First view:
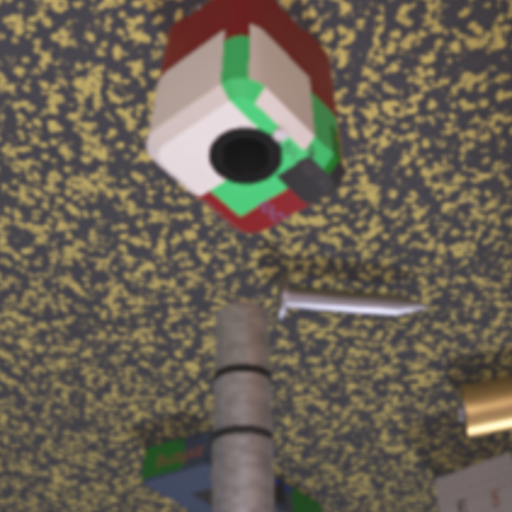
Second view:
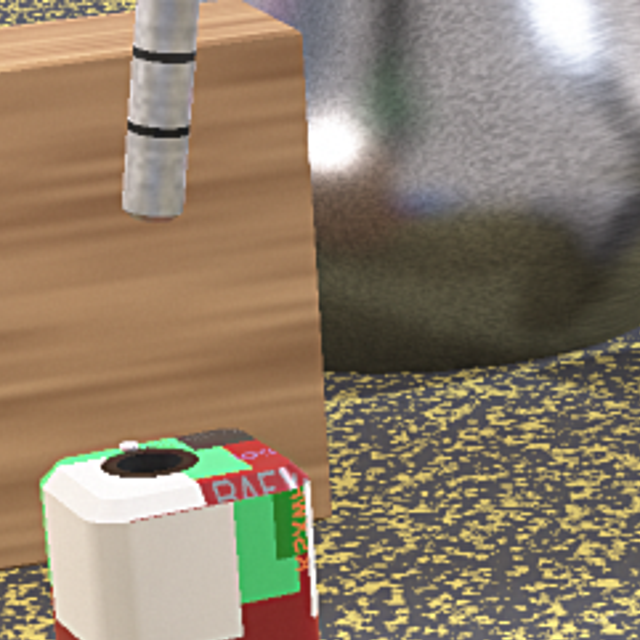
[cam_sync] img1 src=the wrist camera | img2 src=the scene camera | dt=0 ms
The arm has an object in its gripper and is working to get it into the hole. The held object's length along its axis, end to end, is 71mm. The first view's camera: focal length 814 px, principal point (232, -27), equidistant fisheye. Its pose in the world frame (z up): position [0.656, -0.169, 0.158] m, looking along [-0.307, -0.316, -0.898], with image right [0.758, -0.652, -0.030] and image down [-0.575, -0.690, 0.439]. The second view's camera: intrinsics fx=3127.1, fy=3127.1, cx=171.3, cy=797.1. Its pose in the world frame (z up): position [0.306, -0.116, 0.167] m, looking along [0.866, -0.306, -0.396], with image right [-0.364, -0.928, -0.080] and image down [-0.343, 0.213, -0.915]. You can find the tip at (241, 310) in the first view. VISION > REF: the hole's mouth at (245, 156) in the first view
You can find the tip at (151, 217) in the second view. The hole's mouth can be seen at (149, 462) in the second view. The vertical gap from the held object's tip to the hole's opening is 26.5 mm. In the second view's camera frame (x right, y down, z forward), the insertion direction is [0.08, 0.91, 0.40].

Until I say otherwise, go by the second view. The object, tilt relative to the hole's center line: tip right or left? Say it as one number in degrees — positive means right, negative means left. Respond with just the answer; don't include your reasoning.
-9
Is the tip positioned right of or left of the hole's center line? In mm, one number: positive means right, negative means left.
2
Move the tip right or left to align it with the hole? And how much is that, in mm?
Left, 2 mm
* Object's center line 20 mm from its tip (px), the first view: (243, 464)
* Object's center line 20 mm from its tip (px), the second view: (166, 21)
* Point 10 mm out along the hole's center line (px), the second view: (141, 372)
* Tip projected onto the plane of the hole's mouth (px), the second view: (172, 463)
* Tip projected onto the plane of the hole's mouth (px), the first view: (245, 170)
